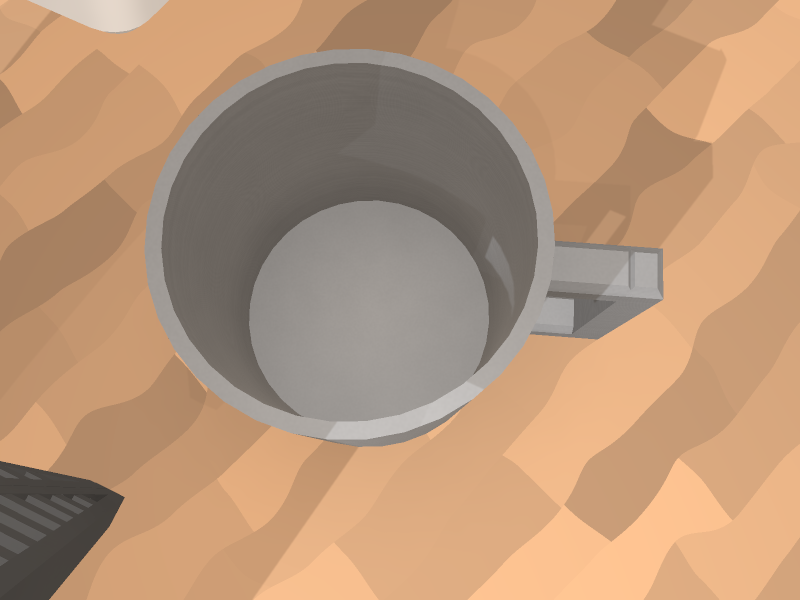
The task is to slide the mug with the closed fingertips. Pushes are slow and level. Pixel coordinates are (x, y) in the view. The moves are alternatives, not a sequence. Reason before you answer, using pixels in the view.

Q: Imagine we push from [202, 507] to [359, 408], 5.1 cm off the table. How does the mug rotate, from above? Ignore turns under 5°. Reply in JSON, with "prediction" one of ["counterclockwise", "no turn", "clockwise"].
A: Center of mass: [384, 291]
Looking along the push, its line passes 2.6 cm right of the center of mass.
Pushing on the right turns it counterclockwise.
Answer: {"prediction": "counterclockwise"}

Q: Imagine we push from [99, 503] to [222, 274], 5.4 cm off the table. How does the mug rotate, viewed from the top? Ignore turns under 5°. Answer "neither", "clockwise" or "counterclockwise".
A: Center of mass: [384, 291]
Looking along the push, its line passes 3.7 cm left of the center of mass.
Pushing on the left turns it clockwise.
Answer: clockwise

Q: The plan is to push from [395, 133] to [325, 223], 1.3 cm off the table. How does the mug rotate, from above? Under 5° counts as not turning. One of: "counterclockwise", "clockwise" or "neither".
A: Center of mass: [384, 291]
Looking along the push, its line passes 3.2 cm right of the center of mass.
Pushing on the right turns it counterclockwise.
Answer: counterclockwise

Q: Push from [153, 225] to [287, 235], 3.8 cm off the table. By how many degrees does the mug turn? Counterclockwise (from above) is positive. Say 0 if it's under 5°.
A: Center of mass: [384, 291]
Looking along the push, its line passes 1.4 cm left of the center of mass.
Pushing on the left turns it clockwise.
Answer: -12
